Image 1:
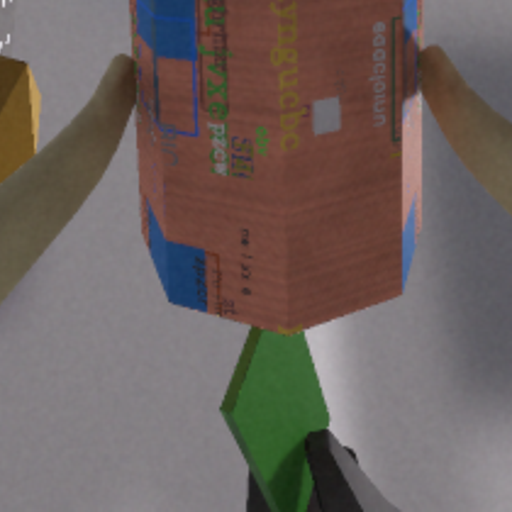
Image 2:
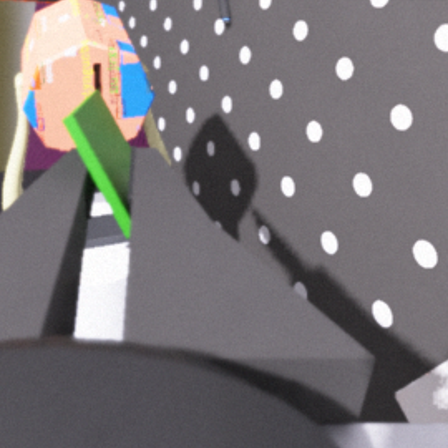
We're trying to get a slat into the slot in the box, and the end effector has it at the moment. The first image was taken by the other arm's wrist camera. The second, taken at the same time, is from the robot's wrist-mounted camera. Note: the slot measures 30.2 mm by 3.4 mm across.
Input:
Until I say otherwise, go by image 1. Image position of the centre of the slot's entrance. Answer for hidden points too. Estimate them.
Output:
[264, 225]

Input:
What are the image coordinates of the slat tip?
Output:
[254, 333]

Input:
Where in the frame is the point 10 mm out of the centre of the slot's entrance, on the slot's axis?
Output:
[265, 270]

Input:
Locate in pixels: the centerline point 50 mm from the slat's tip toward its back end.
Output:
[292, 431]

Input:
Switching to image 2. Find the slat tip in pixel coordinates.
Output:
[114, 125]

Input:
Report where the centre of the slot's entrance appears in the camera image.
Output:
[98, 95]

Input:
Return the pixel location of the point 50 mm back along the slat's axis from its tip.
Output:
[107, 150]

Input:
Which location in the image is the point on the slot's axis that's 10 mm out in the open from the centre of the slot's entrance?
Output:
[101, 107]

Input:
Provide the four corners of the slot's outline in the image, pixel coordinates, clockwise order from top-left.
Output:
[92, 63], [101, 62], [104, 126], [96, 127]

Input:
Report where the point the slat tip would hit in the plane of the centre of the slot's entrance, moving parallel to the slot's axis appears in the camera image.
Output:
[105, 93]

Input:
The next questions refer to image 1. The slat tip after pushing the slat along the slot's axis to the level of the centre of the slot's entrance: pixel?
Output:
[251, 223]

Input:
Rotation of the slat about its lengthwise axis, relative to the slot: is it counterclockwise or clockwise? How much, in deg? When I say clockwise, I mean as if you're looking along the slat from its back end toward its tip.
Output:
counterclockwise, 25.5 deg

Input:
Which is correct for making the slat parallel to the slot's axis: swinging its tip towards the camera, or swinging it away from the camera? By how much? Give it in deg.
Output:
away, 24.8 deg

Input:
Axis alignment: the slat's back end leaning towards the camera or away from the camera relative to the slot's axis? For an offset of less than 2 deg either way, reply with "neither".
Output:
away

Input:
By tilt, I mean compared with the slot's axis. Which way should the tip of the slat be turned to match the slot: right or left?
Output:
Right

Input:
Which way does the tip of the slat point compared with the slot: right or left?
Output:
Left

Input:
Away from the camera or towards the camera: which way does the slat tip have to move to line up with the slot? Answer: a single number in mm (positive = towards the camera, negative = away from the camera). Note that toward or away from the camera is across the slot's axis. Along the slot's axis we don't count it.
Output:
0.9

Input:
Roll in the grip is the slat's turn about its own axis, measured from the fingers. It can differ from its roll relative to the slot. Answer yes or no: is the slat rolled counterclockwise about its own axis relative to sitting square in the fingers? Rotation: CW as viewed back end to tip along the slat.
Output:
yes
